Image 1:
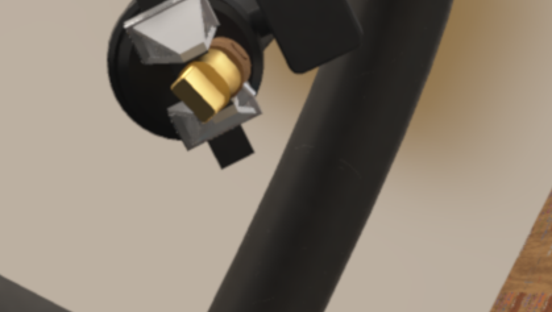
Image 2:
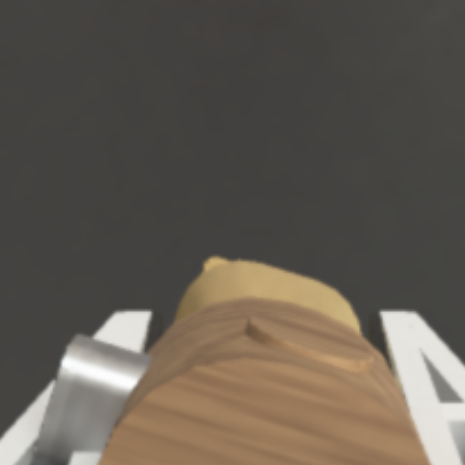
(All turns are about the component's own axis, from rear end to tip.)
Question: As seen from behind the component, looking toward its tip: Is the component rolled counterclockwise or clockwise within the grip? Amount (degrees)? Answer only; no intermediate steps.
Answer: 17° clockwise
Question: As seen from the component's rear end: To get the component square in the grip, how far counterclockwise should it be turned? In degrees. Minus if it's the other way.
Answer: 17
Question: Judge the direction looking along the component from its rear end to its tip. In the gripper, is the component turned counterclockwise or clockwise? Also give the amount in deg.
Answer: 17° clockwise
